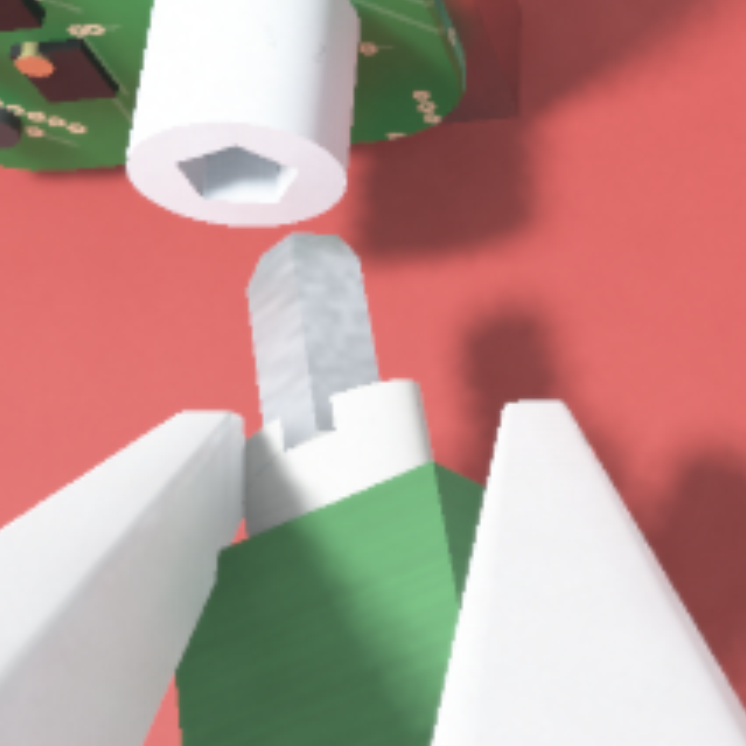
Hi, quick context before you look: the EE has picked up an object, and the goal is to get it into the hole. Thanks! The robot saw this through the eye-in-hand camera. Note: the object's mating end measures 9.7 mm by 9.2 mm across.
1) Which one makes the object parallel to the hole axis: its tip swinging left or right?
right

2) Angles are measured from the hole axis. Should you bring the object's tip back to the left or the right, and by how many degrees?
The right, 12°

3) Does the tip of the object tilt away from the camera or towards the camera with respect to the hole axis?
away

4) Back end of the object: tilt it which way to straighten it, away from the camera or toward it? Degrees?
Away from the camera, 5°

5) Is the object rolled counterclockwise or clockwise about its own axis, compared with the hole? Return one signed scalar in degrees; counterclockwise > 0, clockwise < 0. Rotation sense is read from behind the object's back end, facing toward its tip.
15

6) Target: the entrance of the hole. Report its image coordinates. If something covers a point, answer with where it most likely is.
(237, 176)

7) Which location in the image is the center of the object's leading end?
(303, 251)

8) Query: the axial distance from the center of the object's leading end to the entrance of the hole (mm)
7 mm

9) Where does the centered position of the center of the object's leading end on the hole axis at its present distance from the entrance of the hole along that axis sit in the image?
(228, 248)

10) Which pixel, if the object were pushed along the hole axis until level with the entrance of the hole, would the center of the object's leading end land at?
(310, 180)

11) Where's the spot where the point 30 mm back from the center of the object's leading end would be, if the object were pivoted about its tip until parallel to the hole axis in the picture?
(268, 605)
